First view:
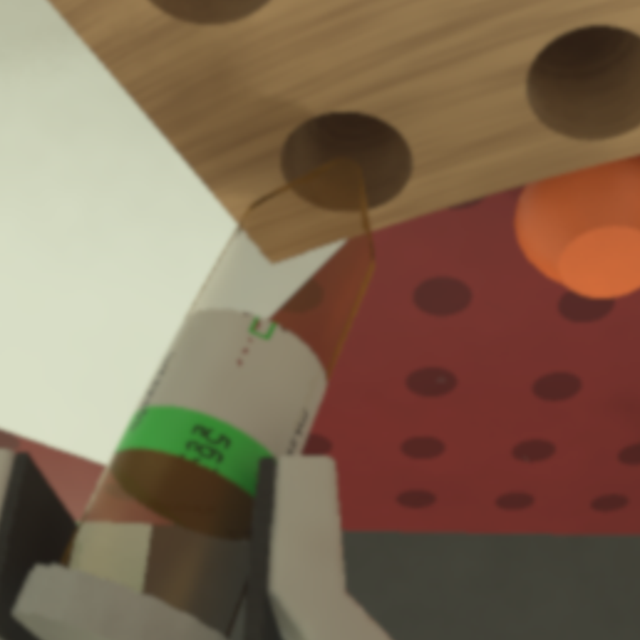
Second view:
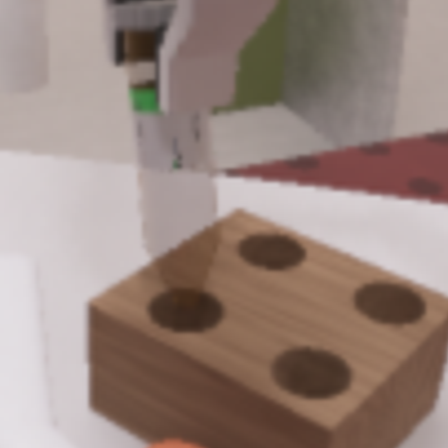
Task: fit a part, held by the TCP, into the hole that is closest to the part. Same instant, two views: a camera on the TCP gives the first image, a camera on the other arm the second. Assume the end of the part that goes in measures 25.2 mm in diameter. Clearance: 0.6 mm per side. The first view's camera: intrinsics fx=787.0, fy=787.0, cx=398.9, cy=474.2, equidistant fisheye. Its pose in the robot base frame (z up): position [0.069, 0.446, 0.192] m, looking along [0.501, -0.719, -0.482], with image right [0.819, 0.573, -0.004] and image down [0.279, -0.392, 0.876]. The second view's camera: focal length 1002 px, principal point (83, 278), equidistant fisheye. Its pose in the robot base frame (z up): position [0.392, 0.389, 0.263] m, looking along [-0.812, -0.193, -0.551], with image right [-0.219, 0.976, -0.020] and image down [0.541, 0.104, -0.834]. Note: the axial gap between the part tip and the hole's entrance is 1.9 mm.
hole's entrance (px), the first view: (346, 164)
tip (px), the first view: (346, 170)
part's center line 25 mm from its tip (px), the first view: (302, 255)
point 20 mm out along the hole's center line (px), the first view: (340, 232)
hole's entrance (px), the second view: (186, 310)
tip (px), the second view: (186, 305)
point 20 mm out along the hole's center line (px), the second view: (188, 259)
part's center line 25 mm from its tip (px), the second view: (181, 234)
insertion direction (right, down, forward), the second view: [0.02, 0.83, 0.55]
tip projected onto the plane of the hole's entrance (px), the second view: (186, 310)
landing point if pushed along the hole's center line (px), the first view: (346, 164)
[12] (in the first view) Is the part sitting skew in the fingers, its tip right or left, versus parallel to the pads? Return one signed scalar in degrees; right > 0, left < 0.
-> 15
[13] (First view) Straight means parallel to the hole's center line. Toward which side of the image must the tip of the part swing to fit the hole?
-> Left
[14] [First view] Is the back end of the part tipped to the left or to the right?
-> left
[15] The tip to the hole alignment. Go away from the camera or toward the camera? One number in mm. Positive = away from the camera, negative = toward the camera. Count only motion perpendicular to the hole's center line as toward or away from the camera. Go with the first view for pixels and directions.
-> 0.1
